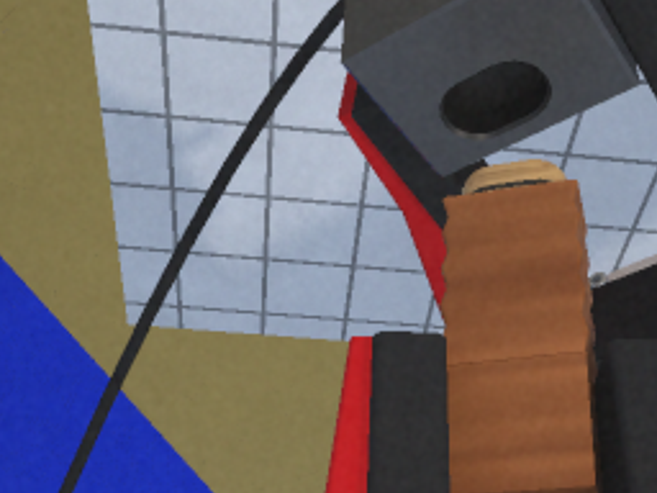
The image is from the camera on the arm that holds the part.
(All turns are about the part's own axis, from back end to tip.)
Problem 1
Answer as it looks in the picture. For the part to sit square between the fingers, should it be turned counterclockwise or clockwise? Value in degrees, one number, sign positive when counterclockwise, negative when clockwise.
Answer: -17

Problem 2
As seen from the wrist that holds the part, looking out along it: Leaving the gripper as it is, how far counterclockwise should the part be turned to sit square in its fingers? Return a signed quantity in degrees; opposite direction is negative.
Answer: -17

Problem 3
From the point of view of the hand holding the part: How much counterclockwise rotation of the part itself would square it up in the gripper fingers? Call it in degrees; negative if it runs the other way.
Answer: -17

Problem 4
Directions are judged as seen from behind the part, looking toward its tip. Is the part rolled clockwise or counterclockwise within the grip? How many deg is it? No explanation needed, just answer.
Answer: counterclockwise, 17°
